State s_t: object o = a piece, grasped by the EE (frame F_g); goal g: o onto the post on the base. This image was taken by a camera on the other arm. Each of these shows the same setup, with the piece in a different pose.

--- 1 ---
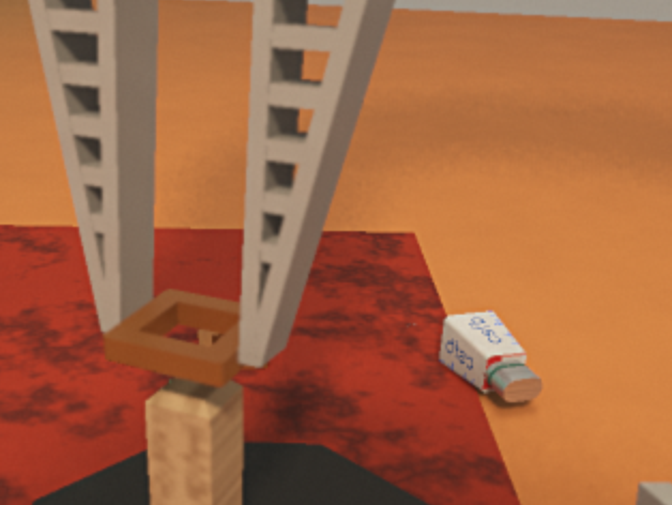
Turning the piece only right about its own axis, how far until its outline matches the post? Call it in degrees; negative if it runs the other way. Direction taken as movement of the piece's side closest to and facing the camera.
0
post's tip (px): (194, 384)
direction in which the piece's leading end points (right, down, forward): [-0.01, 0.87, 0.49]

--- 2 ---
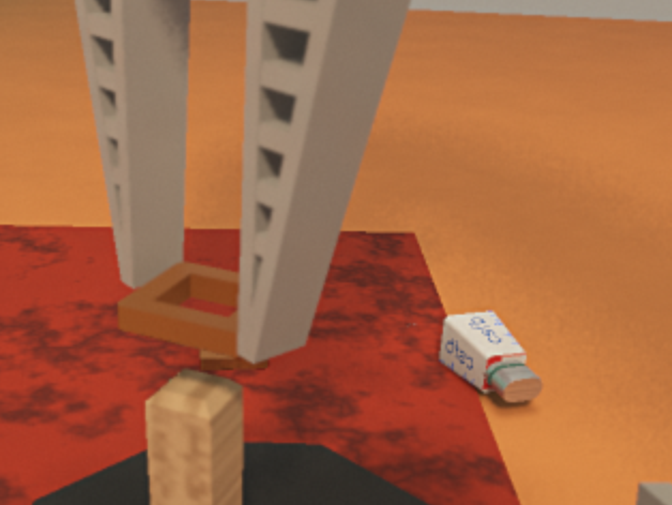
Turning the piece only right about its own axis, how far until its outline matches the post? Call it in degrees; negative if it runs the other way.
-1
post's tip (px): (194, 384)
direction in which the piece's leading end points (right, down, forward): [-0.04, 0.87, 0.49]

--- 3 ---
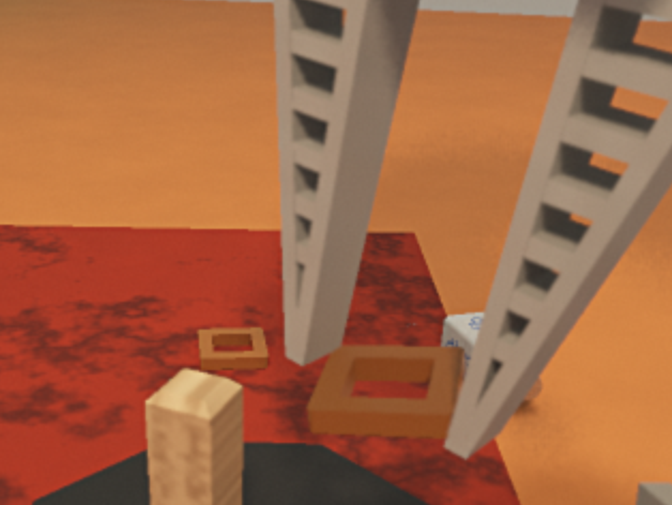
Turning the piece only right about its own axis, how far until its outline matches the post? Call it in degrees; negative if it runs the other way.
-9
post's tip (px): (194, 384)
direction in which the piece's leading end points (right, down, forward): [0.13, 0.87, 0.48]

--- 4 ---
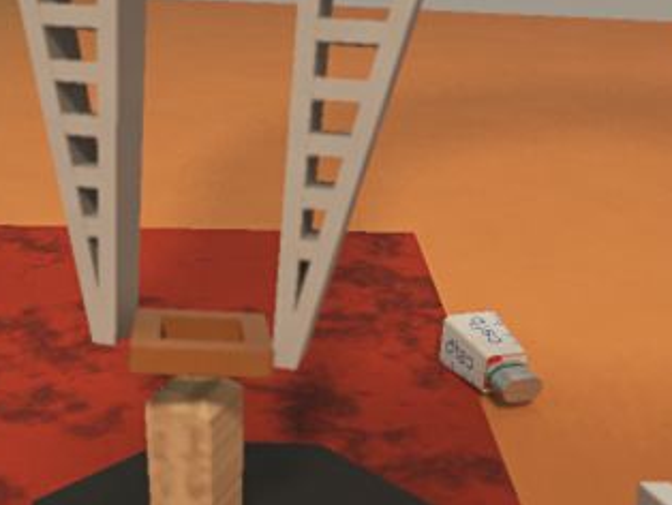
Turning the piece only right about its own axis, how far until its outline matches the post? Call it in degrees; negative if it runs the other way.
-29
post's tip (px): (194, 384)
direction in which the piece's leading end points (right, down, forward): [-0.07, 0.94, 0.35]

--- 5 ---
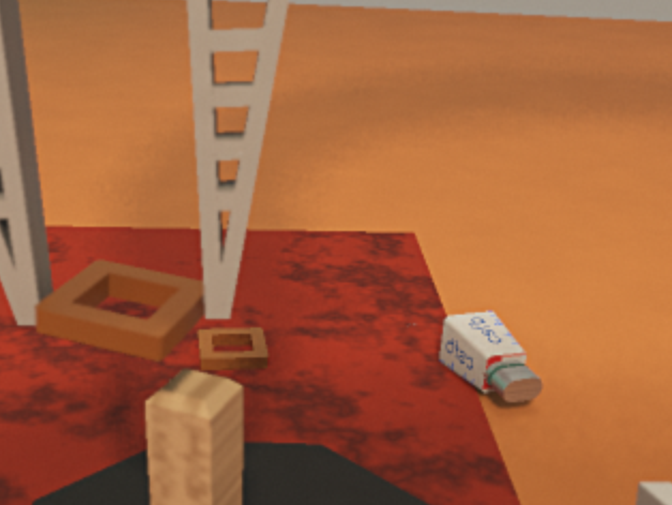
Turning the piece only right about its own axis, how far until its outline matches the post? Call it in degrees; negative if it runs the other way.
-6
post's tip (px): (194, 384)
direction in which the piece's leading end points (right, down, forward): [-0.07, 0.85, 0.52]

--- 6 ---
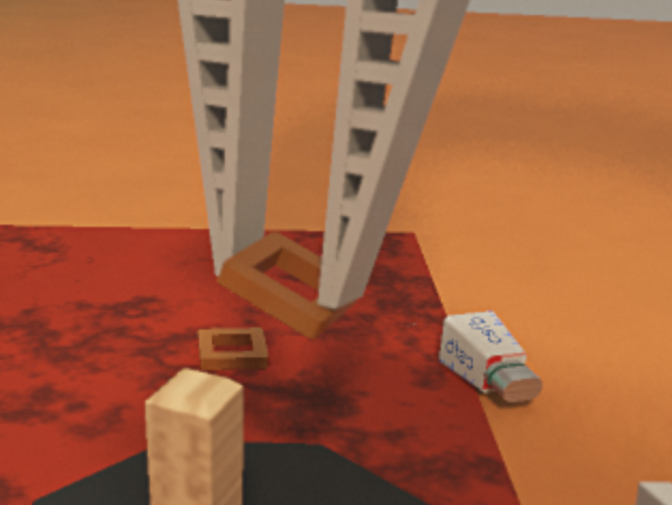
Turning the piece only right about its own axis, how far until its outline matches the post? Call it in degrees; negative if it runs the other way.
3
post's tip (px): (194, 384)
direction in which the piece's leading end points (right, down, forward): [-0.32, 0.75, 0.59]

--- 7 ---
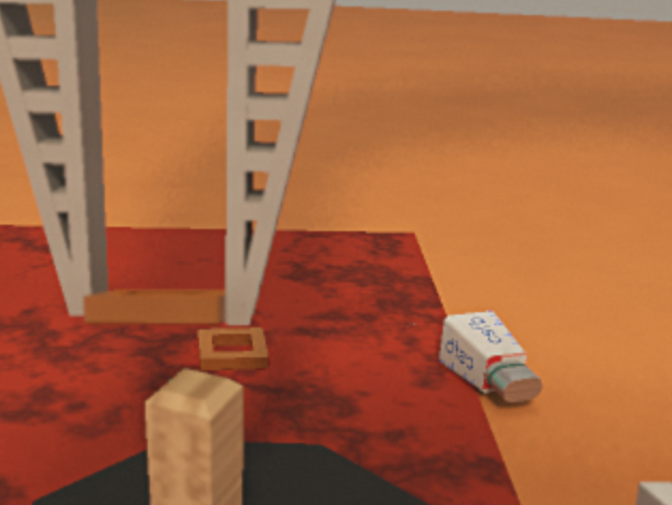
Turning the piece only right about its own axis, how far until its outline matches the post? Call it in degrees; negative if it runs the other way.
-18
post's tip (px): (194, 384)
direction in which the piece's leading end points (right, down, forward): [0.00, 0.99, 0.16]

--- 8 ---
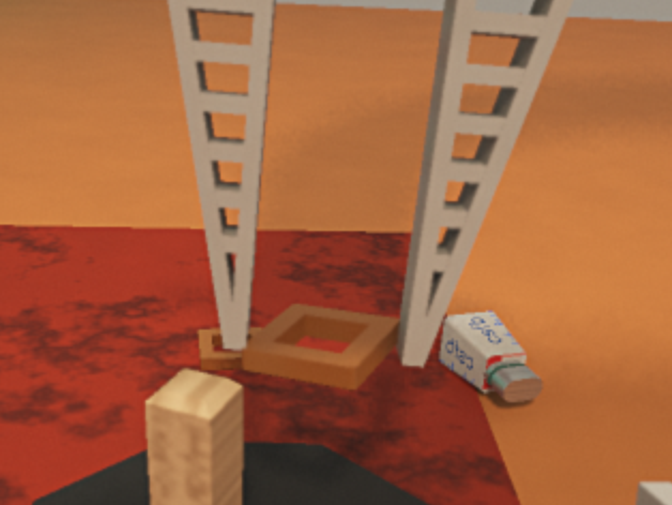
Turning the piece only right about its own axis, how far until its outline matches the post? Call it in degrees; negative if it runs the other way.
3
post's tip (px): (194, 384)
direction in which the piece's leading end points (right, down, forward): [0.06, 0.88, 0.46]
